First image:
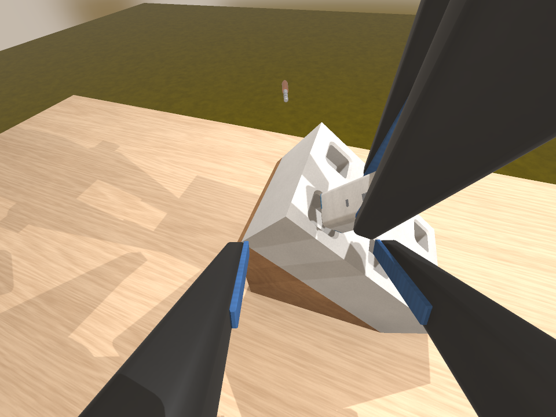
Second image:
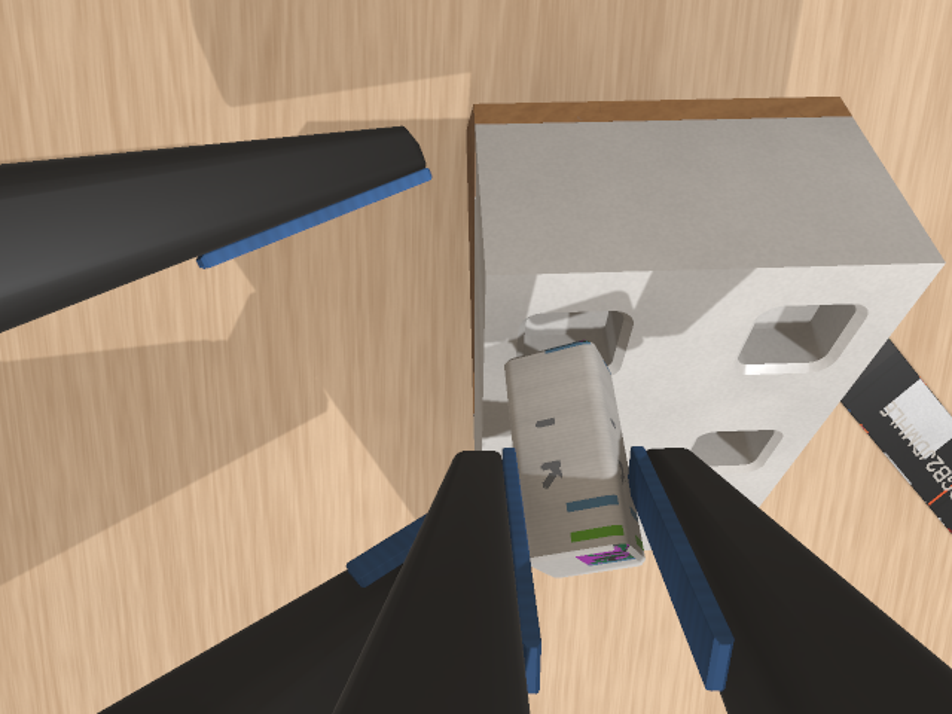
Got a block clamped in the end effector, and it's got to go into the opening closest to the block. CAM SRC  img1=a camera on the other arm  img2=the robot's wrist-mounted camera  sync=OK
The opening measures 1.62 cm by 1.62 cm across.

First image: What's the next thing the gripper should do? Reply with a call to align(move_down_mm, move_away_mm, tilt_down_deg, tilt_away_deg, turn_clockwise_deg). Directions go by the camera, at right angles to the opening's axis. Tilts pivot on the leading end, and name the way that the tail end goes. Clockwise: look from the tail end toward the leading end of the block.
align(-0.9, 3.0, -6, -7, 24)
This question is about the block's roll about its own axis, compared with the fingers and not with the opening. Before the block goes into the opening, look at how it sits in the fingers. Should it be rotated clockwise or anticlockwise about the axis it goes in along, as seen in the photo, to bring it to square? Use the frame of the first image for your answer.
It should be rotated clockwise.
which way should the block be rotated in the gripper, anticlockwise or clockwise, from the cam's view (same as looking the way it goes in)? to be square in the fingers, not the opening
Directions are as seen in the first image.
clockwise
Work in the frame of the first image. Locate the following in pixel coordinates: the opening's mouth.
(326, 213)
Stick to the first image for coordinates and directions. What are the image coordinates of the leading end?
(330, 214)
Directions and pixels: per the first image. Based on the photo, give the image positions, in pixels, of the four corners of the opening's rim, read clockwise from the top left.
(317, 190), (341, 210), (335, 238), (308, 217)
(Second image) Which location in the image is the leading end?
(558, 366)
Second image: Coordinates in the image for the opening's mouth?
(572, 348)
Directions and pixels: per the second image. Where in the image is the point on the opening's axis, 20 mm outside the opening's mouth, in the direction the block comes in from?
(588, 451)
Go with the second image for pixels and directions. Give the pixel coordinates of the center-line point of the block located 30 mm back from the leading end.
(585, 551)
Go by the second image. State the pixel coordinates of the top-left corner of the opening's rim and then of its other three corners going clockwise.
(527, 318), (627, 315), (611, 374), (521, 377)
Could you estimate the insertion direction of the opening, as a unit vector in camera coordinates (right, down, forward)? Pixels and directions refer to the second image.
[-0.04, -0.79, 0.61]
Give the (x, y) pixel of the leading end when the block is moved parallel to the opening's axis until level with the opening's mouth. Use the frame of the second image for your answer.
(555, 345)
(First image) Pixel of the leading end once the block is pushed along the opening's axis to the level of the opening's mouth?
(323, 217)
